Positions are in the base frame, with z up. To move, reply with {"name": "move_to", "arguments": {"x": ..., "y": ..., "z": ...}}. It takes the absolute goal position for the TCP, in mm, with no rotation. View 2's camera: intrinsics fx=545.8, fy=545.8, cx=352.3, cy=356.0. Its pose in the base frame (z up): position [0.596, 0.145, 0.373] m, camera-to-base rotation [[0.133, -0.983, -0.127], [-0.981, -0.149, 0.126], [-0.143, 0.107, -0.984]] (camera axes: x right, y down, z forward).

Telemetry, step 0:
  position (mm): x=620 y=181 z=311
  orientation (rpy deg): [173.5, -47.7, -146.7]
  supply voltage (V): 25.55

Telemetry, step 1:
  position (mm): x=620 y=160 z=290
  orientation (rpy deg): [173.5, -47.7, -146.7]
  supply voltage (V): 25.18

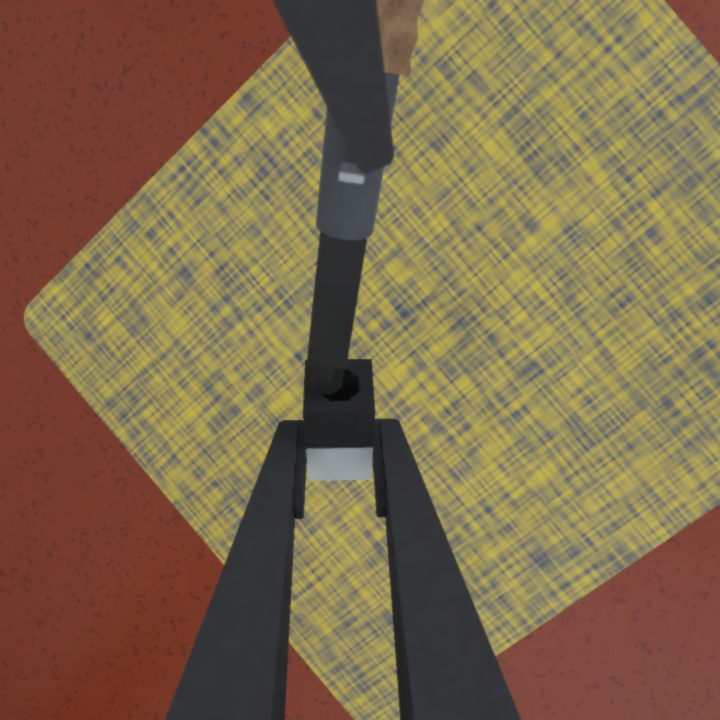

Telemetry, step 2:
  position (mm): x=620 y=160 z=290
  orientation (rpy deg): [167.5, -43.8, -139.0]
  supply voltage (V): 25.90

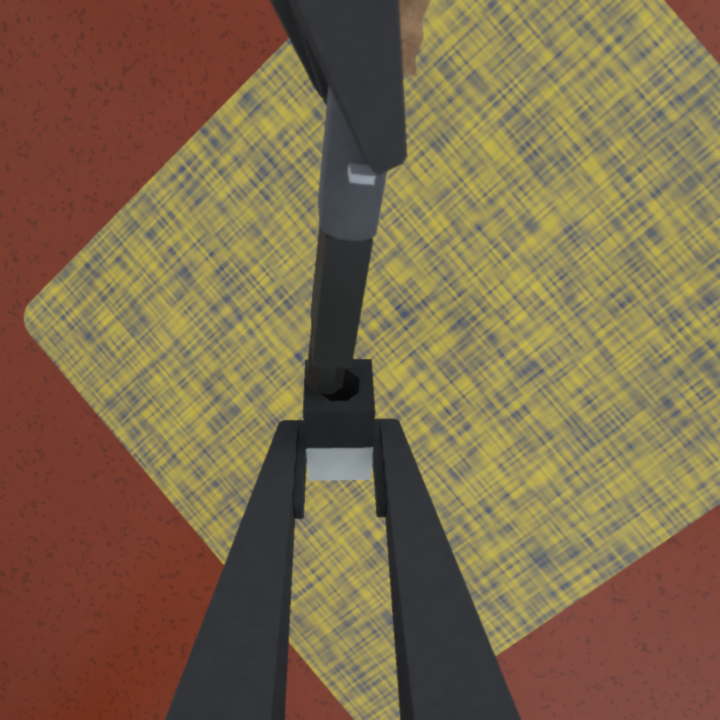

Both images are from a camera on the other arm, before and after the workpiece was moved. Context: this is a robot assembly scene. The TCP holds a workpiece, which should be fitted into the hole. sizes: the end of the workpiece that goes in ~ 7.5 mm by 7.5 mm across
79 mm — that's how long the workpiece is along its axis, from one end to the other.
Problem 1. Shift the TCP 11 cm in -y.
{"name": "move_to", "arguments": {"x": 620, "y": 50, "z": 290}}
